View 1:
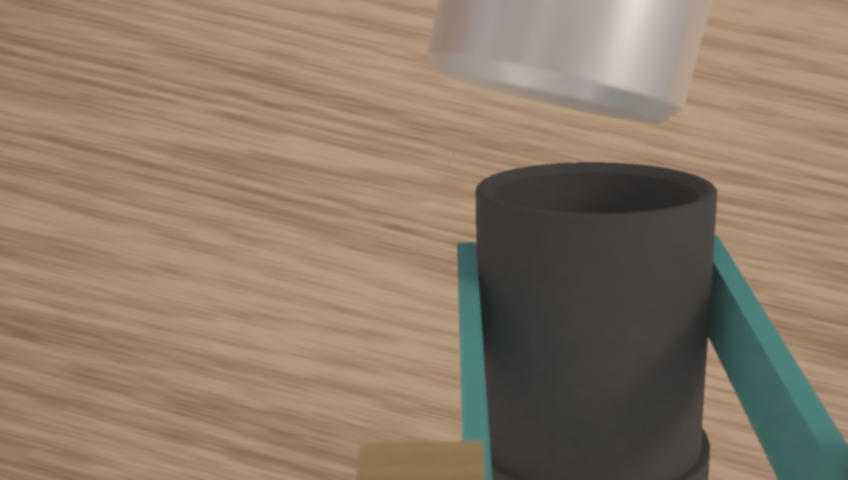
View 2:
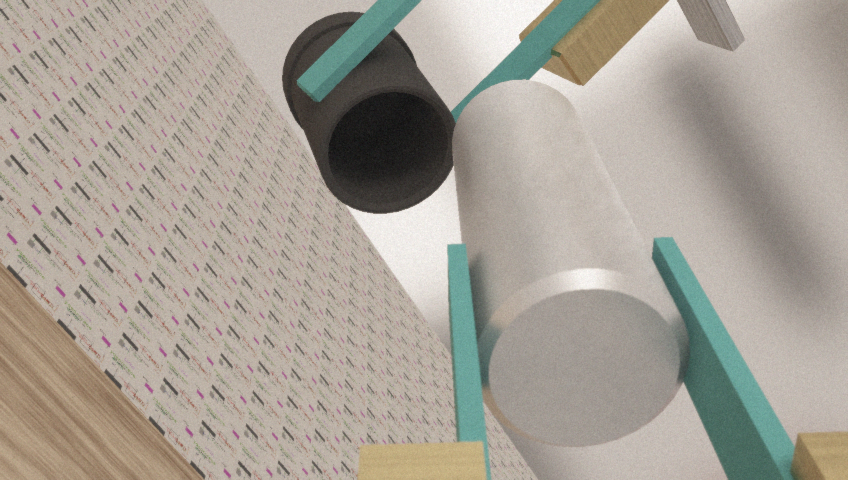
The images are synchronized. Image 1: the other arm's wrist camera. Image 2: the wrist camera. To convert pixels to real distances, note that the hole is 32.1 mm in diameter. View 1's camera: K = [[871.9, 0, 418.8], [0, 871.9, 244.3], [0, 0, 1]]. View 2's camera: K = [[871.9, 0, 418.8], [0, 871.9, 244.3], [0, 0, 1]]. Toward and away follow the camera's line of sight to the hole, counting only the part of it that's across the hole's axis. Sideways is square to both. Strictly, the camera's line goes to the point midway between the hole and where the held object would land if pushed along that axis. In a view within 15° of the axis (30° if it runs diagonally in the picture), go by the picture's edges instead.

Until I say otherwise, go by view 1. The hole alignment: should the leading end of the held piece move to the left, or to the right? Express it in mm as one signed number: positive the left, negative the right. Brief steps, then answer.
Tip at (548,98), hole at (593,185)
Gap along the axis ≈ 17.4 mm
Pushed straight in, it lands at (547,233)
Its miss has a component of 45.0 px to the left
Scale that way ≈ 7.06 px/mm
Offset = 45.0 / 7.06 = 6.4 mm
=> -6.4

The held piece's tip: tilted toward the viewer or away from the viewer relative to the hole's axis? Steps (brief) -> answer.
If it were straight, the held piece would be seen about 83° from end-on
It's seen about 93° from end-on
Its tail end leans 93 - 83 = 10° away from the viewer, so its tip points toward the viewer
=> Toward

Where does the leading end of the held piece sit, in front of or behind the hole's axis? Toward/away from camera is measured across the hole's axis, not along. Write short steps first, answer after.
View 1: tip at (548,98), hole at (593,185)
View 2: tip at (516,140), hole at (390,152)
Let g be the gap along the axis, d the offset away from view 1's camera, and s the offset to the right in view 1
s ≈ -6.4 mm
In view 1 it looks 10.6 mm out along the axis: 0.97 g + 0.23 d + 0.01 s = 10.6
In view 2 it looks 28.4 mm across the axis (right is positive): -1.0 d - 0.07 s = 28.4
Solving: g = 17.6 mm, d = -28.0 mm
=> In front

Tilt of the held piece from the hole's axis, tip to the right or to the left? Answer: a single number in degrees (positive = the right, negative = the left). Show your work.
Tip at (548,98)
10 mm back along its center line: (568,17)
If it were straight, that would be at (549,15)
The difference has a component of 19.0 px to the right
At about 8.36 px/mm, that's 19.0 / 8.36 = 2.3 mm
Its tail end leans asin(2.3 / 10) = 13° that way, so its tip points to the left
=> -13
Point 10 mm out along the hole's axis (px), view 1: (595,122)
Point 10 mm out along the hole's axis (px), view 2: (400,170)
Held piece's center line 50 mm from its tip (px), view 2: (543,231)
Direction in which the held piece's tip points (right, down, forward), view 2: [0.00, -0.46, 0.89]
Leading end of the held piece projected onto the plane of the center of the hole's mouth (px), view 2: (492,111)
